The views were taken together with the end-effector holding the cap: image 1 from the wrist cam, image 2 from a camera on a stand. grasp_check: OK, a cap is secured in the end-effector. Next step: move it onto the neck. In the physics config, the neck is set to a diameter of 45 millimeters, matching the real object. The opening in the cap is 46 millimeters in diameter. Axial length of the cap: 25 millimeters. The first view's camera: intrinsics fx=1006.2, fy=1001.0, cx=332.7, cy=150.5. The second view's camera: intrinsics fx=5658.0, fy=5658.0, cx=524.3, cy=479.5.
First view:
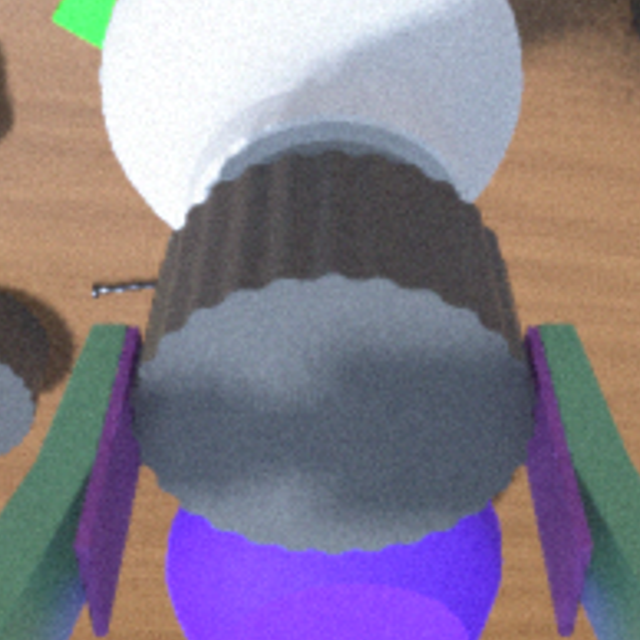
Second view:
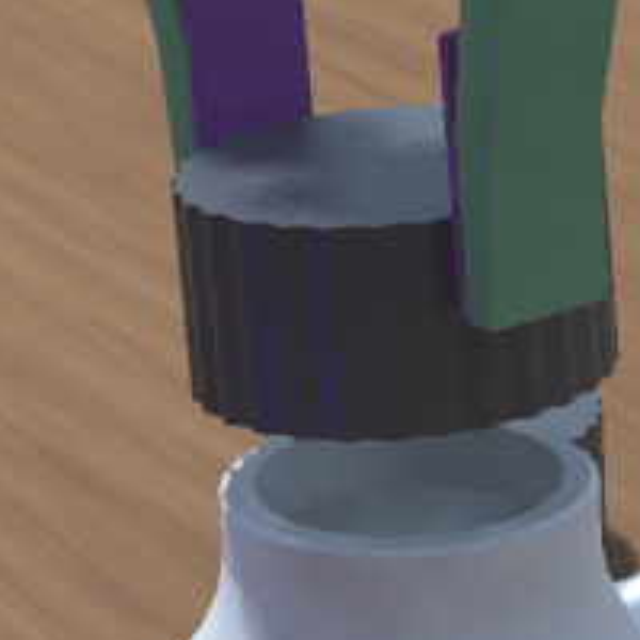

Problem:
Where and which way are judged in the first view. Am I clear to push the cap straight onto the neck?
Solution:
No. Tilt the cap's back end 4° right, pivoting on its leading end. Then guide it straight on.
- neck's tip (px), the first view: [329, 238]
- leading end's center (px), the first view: [333, 294]
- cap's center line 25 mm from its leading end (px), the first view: [333, 427]
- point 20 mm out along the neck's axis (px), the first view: [338, 327]
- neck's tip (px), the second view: [408, 476]
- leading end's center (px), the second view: [404, 371]
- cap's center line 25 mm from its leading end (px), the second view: [387, 167]
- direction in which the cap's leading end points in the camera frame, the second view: [0.07, 0.94, 0.33]
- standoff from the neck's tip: 13 mm
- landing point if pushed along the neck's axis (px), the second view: [409, 475]
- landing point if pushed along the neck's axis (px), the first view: [327, 237]
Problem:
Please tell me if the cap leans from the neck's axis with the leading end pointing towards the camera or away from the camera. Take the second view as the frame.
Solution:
towards
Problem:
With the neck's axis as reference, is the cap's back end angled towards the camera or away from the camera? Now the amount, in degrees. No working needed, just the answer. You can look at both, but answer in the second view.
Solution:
away, 3°
